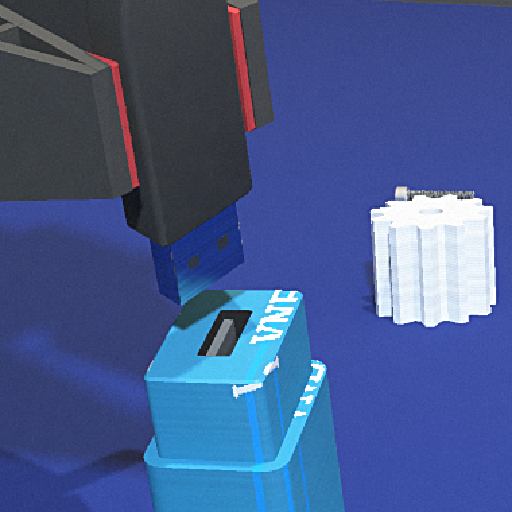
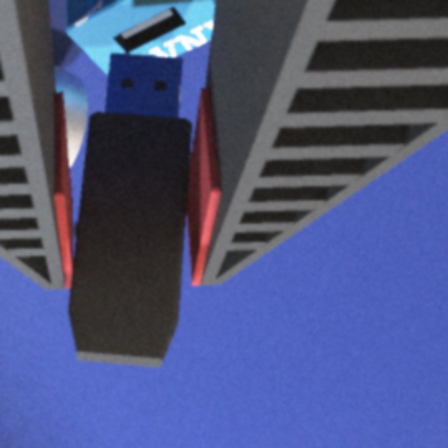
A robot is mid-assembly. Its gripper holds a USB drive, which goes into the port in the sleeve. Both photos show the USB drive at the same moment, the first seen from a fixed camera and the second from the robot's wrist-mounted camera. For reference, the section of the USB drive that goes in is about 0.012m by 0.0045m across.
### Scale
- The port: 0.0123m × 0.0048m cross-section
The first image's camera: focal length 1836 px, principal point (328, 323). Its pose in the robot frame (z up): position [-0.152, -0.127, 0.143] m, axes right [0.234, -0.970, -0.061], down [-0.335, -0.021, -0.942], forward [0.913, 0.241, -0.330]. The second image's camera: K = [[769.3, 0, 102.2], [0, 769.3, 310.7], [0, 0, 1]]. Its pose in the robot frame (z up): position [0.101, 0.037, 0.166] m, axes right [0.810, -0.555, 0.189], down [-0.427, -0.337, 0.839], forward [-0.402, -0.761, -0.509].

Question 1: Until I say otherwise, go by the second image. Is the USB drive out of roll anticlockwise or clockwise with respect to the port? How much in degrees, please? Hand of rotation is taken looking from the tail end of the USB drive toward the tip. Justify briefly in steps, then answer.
Across its tip, its midline runs from (110, 59) to (182, 64)
Matched to the port, that would run from (116, 70) to (178, 52)
So it's rolled about 33° clockwise
=> clockwise, 33°
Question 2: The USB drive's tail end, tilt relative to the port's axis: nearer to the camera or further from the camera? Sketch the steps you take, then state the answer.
If it were straight, the USB drive would be seen about 47° from end-on
It's seen about 56° from end-on
Its tail end leans 56 - 47 = 9° further from the camera, so its tip points nearer to the camera
=> further
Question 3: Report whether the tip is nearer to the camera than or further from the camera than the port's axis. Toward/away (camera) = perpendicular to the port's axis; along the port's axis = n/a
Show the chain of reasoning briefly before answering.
The second image: tip at (146, 61), port at (149, 30)
The first image: tip at (202, 277), port at (225, 332)
Let g be the gap along the axis, d the offset away from the second image's camera, and s the offset to the right in the second image
s ≈ -0.9 mm
In the second image it looks 4.8 mm out along the axis: 0.71 g + 0.7 d = 4.8
In the first image it looks 7.8 mm out along the axis: 0.87 g - 0.37 d + 0.34 s = 7.8
Solving: g = 8.5 mm, d = -1.8 mm
=> nearer
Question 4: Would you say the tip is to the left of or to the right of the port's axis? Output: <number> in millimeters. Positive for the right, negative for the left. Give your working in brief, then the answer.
Tip at (146, 61), port at (149, 30)
Gap along the axis ≈ 8.6 mm
Pushed straight in, it lands at (143, 23)
Its miss has a component of 5.1 px to the left
Scale that way ≈ 5.85 px/mm
Offset = 5.1 / 5.85 = 0.9 mm
=> -0.9
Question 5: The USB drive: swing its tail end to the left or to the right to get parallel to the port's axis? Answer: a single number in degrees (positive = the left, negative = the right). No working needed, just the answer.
-8
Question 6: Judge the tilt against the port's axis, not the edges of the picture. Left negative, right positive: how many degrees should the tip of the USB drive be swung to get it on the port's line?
-8°
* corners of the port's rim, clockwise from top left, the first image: (220, 309), (253, 310), (230, 356), (196, 355)
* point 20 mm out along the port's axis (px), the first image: (204, 203)
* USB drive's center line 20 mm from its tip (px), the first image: (182, 159)
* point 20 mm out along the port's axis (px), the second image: (155, 124)
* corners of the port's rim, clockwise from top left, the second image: (111, 37), (174, 5), (187, 23), (126, 53)
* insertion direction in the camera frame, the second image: [-0.03, -0.91, 0.42]
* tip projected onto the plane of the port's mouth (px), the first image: (211, 331)
